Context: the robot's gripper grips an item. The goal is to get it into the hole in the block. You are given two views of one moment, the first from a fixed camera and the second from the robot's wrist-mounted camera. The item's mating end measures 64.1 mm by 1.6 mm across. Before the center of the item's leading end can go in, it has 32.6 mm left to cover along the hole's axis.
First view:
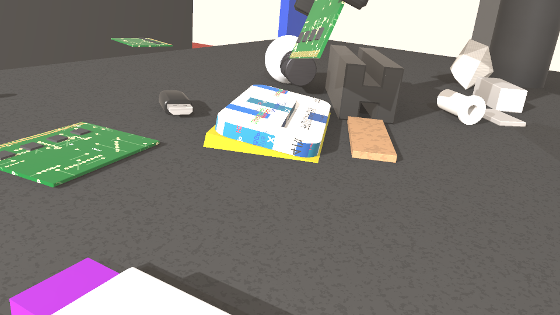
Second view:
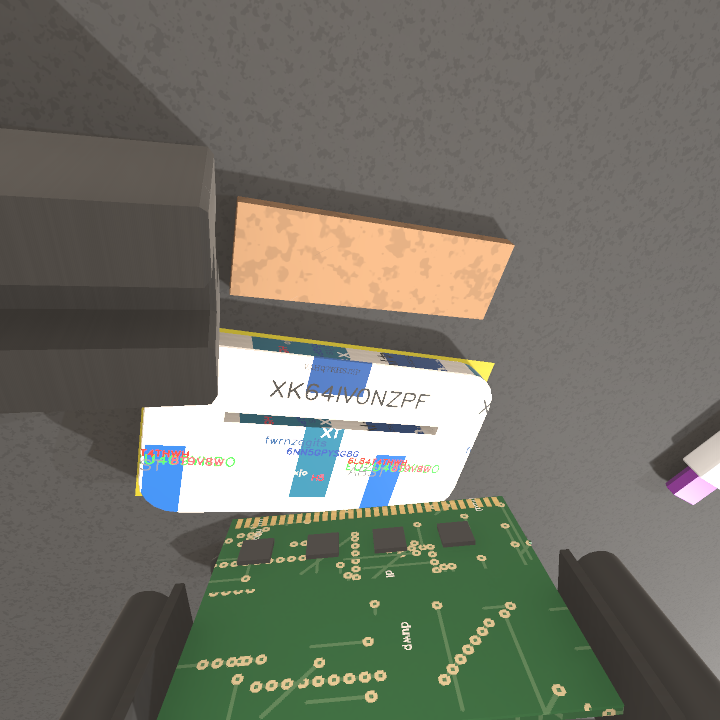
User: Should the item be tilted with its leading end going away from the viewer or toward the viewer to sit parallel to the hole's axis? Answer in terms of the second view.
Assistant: toward
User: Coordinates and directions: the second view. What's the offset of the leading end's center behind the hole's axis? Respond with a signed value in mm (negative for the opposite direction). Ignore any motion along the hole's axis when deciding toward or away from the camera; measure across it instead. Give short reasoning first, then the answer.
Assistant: The second view: leading end at x=367, y=509, hole at x=339, y=424
The first view: leading end at x=302, y=58, hole at x=292, y=112
Let g be the gap along the axis, d the offset away from the second view's camera, and s the offset to the right in the second view
s ≈ -0.6 mm
In the second view it looks 21.3 mm out along the axis: 0.62 g + 0.78 d = 21.3
In the first view it looks 31.5 mm out along the axis: 0.96 g - 0.11 d - 0.24 s = 31.5
Solving: g = 32.8 mm, d = 1.2 mm
Final answer: 1.2
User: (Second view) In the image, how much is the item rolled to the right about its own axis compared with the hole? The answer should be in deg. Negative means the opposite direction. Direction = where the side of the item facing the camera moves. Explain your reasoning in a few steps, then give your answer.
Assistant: Across its leading end, its midline runs from x=238, y=521 to x=497, y=498
Matched to the hole, that would run from x=238, y=485 to x=491, y=533
So it's rolled about 18° to the left
Final answer: -18
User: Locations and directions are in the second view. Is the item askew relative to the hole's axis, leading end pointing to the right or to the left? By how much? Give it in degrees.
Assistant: 9° right
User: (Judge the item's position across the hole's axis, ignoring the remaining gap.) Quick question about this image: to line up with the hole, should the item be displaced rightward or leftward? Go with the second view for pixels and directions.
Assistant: It should be displaced rightward.
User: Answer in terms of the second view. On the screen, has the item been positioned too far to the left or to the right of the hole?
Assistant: It has been positioned too far to the left.
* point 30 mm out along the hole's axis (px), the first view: x=304, y=63
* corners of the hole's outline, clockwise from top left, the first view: x=296, y=100, x=301, y=101, x=286, y=128, x=280, y=126
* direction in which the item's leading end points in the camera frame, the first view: [-0.41, 0.91, 0.10]
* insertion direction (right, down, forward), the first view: [-0.22, 0.91, 0.36]
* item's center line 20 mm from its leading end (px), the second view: x=372, y=568
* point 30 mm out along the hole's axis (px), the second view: x=366, y=497
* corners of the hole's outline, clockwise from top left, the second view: x=225, y=412, x=438, y=426, x=435, y=434, x=223, y=421
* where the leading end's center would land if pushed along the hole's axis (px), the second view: x=338, y=428
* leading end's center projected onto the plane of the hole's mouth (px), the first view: x=289, y=112
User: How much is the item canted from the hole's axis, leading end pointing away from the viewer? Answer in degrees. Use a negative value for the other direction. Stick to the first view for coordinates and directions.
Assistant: -15
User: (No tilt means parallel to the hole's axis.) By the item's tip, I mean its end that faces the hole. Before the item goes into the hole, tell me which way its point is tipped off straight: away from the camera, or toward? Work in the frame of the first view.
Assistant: Toward
